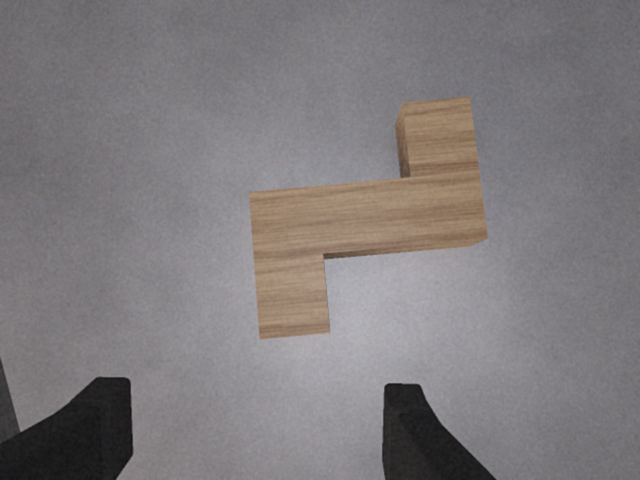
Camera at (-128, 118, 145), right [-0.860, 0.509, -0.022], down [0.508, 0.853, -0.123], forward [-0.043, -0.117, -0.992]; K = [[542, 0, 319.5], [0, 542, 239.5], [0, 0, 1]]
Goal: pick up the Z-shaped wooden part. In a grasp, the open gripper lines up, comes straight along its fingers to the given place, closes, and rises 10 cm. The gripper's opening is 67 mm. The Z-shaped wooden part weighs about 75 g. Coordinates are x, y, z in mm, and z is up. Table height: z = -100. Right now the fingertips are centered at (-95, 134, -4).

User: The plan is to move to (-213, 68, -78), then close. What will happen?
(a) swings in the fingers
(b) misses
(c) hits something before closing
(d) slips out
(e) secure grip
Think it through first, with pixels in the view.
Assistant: Open fingertips: (366, 101) and (523, 102)
Their height above the table: 22 mm
Way in: clear.
The fingers overlap it by 9 mm from their tips.
Width at the pads: 27 mm
Once gripped, the pads press on it head-on.
Weight: about 75 g
Center of mass: (365, 220)
The pads can hold that.
Answer: e

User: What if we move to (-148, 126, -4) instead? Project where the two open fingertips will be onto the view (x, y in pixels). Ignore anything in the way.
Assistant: (289, 289) and (535, 294)

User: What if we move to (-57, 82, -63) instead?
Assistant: (38, 318) and (211, 322)

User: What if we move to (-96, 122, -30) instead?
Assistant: (147, 366) and (358, 370)

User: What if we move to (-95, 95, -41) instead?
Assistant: (118, 294) and (312, 298)

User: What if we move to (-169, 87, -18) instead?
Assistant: (287, 150) and (504, 152)

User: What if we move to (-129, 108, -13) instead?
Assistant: (204, 274) and (433, 278)

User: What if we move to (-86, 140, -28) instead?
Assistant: (144, 434) and (360, 439)
